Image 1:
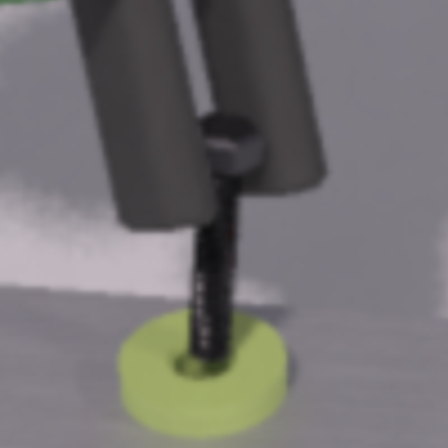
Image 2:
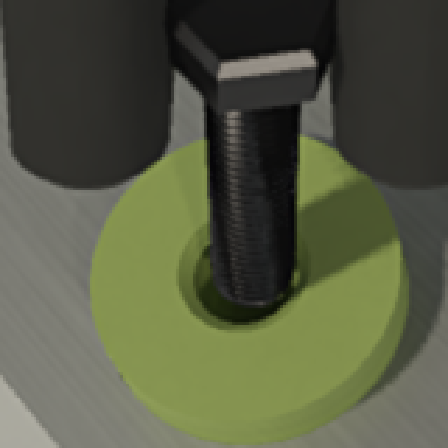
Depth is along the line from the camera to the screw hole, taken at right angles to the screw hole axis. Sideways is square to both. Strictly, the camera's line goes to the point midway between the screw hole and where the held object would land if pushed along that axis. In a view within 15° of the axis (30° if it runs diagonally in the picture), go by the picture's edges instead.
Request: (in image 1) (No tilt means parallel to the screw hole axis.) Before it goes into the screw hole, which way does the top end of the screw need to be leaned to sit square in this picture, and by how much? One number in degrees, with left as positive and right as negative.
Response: 6.7°

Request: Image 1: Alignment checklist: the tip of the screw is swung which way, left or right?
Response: left

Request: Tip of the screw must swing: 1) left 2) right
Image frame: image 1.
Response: 2

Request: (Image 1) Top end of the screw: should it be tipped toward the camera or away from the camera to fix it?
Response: toward

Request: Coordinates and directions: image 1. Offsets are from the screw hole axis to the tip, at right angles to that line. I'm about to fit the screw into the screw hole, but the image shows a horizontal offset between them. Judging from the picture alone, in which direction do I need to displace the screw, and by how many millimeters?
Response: Left, 0.7 mm.

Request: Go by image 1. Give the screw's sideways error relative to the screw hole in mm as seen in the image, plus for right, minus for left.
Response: +0.7 mm

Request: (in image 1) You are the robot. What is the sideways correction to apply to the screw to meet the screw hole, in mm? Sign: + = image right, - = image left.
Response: -0.7 mm
